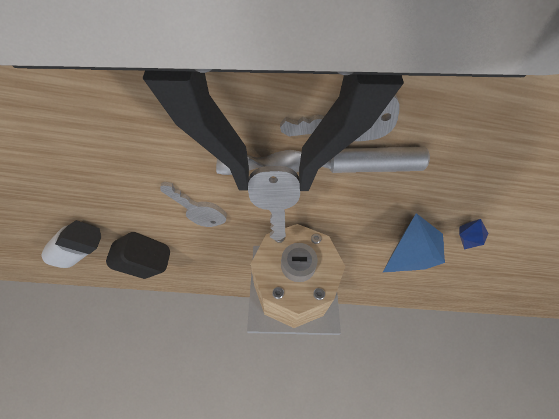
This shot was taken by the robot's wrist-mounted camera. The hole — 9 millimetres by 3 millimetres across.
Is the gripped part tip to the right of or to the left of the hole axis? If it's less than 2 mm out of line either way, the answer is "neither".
Left
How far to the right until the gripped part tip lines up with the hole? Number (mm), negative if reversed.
+14
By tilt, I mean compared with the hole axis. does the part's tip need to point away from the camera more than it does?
yes
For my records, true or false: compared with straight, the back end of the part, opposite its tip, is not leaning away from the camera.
False
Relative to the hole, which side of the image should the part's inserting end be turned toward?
Left
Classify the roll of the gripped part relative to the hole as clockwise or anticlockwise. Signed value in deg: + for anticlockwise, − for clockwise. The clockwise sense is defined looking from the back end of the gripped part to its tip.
+1
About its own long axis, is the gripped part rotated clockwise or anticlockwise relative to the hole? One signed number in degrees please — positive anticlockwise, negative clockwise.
+1
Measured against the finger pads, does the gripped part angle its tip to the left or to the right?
Right
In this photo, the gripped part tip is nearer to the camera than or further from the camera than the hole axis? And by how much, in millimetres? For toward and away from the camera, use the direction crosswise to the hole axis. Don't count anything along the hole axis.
Further, 4 mm
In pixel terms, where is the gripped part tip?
(277, 238)
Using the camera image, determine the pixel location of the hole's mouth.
(299, 259)
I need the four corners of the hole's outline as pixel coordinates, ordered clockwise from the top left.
(291, 256), (307, 257), (307, 261), (291, 261)
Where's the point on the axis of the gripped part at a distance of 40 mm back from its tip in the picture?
(273, 183)
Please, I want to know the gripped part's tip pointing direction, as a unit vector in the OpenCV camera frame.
[0.04, 0.69, 0.73]
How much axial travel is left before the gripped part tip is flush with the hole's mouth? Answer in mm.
16 mm
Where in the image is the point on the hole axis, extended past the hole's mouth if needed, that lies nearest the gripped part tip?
(301, 247)
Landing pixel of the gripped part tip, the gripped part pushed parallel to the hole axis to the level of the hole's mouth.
(277, 250)
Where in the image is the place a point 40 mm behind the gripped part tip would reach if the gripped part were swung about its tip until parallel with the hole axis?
(279, 196)
